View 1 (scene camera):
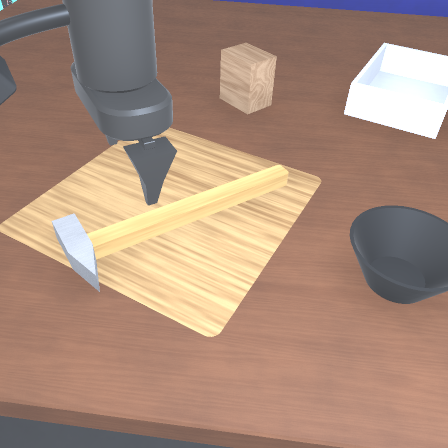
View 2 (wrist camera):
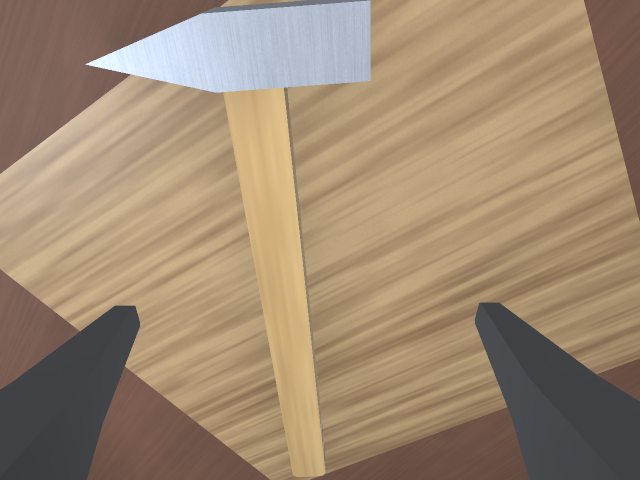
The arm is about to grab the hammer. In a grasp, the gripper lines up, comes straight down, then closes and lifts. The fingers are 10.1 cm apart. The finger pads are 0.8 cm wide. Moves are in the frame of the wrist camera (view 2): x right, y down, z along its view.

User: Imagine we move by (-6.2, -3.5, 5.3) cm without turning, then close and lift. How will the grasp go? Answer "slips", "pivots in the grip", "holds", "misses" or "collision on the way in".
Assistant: collision on the way in
